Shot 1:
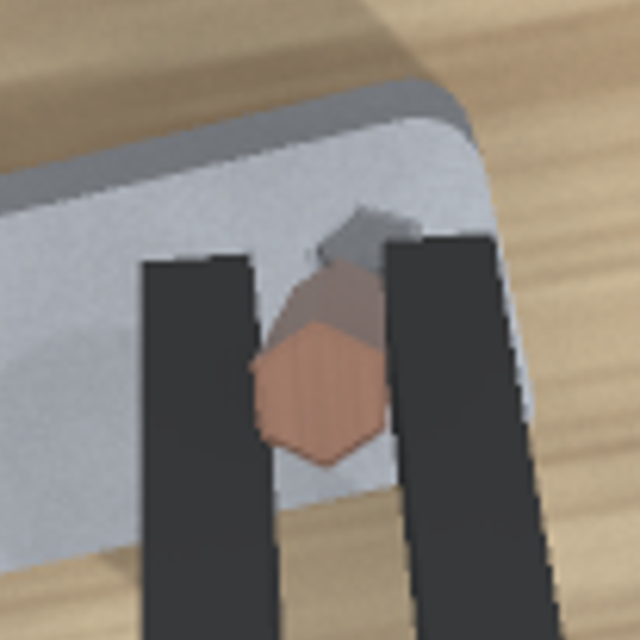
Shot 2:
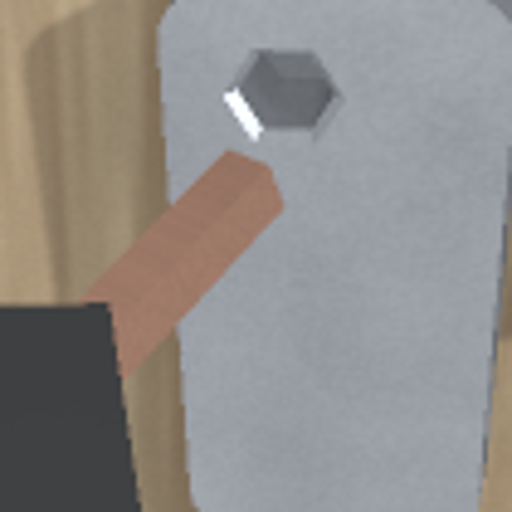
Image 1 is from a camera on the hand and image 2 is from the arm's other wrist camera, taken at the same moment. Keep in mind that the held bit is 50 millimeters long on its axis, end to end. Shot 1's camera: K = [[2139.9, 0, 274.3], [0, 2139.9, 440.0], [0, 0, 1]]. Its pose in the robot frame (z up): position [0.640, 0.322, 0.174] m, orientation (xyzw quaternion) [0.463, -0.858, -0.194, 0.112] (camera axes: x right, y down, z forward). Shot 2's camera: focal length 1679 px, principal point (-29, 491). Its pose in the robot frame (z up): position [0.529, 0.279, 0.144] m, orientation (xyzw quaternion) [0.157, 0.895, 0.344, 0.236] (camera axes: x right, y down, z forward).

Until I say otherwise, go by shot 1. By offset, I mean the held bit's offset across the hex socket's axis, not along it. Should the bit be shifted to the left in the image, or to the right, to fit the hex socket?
It should be shifted to the right.
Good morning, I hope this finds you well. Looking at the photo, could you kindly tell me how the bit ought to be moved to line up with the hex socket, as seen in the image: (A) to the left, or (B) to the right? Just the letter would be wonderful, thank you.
B
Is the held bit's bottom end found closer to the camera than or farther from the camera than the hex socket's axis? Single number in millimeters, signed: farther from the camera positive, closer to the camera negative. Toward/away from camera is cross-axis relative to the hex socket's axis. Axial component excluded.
-0.9
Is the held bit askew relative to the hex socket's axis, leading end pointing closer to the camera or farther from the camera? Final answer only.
Farther
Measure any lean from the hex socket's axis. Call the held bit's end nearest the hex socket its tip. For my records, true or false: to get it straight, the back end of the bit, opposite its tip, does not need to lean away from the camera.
False
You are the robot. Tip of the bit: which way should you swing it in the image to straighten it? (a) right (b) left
b
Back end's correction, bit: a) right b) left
a
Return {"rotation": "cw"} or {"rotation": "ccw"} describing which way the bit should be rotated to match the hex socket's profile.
{"rotation": "ccw"}
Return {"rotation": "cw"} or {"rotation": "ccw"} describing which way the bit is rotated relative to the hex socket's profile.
{"rotation": "cw"}
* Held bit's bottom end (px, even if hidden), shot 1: (342, 309)
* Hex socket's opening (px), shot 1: (369, 266)
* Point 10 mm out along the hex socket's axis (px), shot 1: (375, 313)
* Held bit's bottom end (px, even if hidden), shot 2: (246, 186)
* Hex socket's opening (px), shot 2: (283, 98)
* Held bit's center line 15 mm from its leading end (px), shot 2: (157, 280)
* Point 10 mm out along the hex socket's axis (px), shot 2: (261, 159)
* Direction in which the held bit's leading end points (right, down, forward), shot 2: [0.58, -0.62, 0.53]
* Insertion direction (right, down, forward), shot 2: [0.32, -0.69, 0.65]
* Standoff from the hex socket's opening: 10.7 mm
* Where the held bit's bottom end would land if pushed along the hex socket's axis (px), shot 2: (270, 120)
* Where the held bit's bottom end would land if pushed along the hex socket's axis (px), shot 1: (336, 259)
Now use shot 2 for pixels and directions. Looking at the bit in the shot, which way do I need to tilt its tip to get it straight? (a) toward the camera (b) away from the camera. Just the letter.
b
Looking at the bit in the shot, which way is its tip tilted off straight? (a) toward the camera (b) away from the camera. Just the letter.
a
